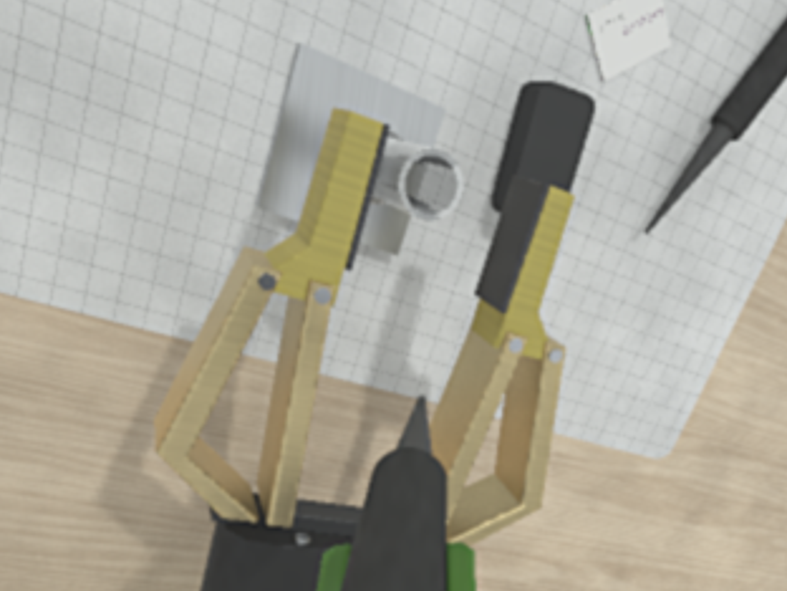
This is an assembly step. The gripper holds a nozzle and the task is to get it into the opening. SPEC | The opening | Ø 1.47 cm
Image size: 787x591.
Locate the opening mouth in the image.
(431, 185)
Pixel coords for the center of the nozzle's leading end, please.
(421, 398)
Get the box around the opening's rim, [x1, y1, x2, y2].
[404, 154, 457, 214]
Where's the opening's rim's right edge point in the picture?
(457, 184)
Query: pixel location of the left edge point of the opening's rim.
(404, 186)
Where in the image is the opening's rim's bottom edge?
(431, 214)
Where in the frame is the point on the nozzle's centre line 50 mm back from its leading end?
(410, 478)
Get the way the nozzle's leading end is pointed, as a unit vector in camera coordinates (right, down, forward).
[0.00, -0.42, 0.91]
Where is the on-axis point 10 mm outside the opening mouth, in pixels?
(444, 189)
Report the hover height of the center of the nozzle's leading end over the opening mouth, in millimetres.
23.5 mm
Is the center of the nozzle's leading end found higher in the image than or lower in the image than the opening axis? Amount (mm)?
Lower, 49.3 mm
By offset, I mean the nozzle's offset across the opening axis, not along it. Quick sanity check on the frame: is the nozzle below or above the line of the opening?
Below
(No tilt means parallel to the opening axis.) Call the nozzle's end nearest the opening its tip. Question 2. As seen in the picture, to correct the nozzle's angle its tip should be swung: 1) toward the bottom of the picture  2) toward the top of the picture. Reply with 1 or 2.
2
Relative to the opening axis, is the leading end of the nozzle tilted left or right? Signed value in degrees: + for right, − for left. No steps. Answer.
+21
